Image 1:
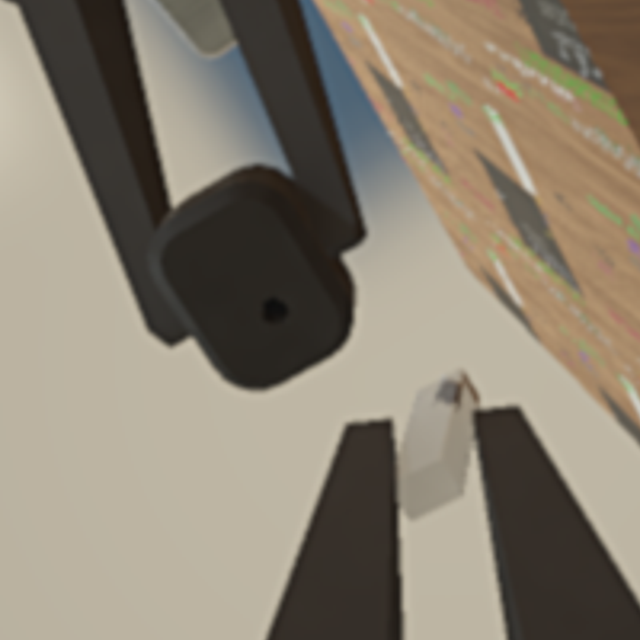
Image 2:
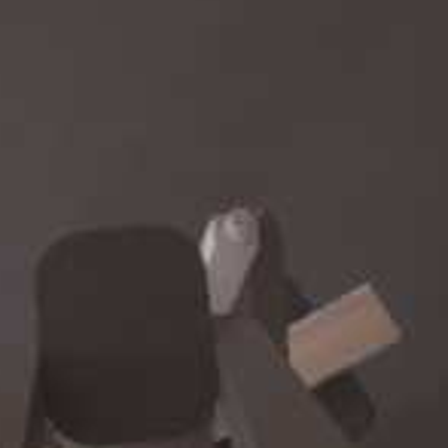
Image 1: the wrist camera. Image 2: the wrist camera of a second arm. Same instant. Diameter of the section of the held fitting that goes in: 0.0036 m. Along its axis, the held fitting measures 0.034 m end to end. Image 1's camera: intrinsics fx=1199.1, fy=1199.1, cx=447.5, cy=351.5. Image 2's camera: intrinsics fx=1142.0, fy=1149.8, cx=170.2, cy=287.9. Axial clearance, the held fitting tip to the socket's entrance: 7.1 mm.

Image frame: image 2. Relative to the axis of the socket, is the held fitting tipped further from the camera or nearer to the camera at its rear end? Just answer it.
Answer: nearer
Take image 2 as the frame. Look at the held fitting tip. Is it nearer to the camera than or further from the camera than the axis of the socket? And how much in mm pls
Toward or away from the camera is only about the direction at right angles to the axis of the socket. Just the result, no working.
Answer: further, 22.6 mm
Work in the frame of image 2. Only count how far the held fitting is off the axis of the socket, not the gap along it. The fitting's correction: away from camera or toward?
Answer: Toward the camera.
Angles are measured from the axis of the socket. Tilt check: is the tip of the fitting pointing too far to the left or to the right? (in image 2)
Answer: right
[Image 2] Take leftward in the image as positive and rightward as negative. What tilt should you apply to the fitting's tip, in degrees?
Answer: 7.1°
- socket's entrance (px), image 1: x=274, y=311
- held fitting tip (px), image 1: x=452, y=383
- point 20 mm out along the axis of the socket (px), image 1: x=261, y=356
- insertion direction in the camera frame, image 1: [-0.05, -0.33, 0.94]
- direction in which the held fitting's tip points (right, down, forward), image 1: [0.09, -0.34, 0.93]
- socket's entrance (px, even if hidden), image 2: x=138, y=337
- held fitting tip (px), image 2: x=240, y=217
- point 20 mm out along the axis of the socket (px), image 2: x=142, y=373
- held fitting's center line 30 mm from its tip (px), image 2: x=211, y=291
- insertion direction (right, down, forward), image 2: [0.00, -0.33, -0.94]
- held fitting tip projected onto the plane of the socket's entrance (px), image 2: x=243, y=199
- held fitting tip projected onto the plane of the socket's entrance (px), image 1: x=449, y=366
